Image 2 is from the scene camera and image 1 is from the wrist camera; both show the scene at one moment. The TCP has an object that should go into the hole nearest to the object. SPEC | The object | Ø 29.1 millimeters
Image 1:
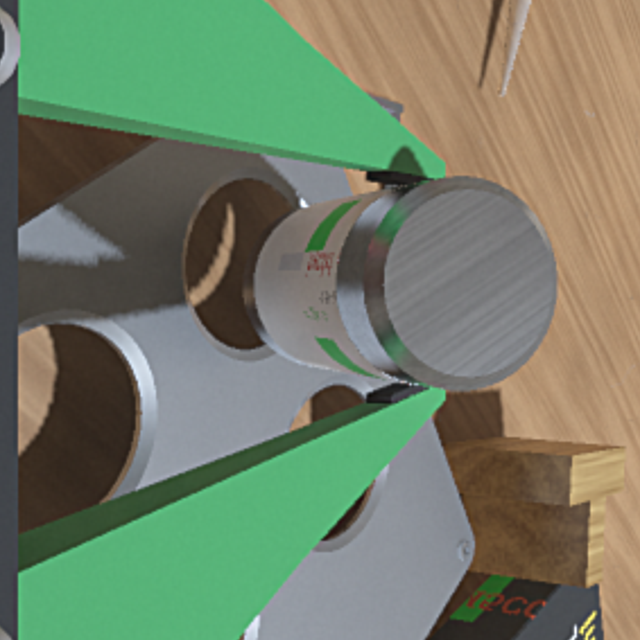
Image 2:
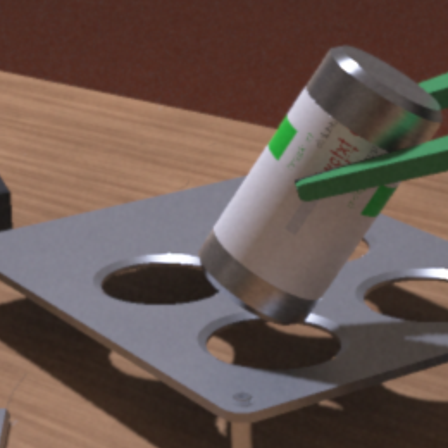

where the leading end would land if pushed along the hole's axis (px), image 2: (248, 332)
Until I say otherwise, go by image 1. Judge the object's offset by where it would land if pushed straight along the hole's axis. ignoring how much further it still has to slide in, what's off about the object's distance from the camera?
it's too far
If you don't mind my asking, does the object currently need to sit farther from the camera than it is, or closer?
closer
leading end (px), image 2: (247, 291)
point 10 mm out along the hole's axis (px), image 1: (300, 264)
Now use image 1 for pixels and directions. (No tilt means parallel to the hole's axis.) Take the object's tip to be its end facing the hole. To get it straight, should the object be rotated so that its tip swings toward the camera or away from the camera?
Toward the camera
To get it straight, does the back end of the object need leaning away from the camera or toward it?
Away from the camera
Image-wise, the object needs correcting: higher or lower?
Higher
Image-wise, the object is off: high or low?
Low
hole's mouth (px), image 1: (256, 264)
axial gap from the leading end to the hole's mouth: 10.3 mm
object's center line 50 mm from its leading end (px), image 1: (442, 283)
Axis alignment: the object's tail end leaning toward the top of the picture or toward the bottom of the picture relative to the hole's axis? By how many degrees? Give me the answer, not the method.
up, 1°
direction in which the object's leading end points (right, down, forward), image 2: [-0.49, 0.81, 0.31]
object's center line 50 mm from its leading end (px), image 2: (368, 112)
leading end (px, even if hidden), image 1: (321, 284)
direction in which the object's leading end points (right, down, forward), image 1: [-0.55, 0.04, 0.83]
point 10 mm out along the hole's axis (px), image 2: (273, 297)
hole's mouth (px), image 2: (273, 338)
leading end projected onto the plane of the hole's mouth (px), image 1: (276, 284)
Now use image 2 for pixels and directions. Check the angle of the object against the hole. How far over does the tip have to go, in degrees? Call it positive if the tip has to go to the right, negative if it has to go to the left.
+32°
